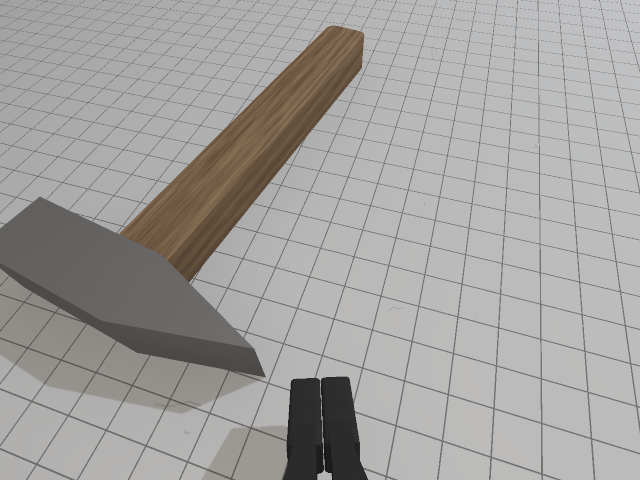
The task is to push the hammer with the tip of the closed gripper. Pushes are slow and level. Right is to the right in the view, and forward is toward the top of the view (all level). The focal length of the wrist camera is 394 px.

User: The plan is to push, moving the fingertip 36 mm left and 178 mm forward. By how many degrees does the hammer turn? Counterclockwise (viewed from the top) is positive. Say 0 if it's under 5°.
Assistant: 19

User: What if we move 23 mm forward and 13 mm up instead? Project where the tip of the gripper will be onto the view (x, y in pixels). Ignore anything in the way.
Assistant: (320, 308)

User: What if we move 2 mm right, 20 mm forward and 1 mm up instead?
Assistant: (325, 330)

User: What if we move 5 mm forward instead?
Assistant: (320, 375)
